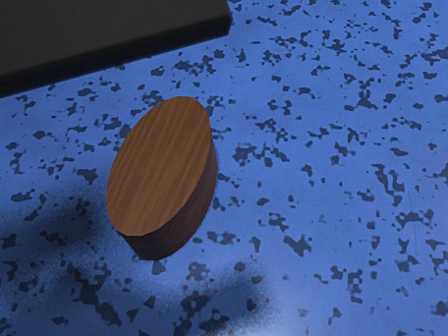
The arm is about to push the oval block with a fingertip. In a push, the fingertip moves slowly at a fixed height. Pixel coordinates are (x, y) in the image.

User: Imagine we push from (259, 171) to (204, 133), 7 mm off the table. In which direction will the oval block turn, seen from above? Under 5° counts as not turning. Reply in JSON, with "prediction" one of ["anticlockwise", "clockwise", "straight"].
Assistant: {"prediction": "anticlockwise"}
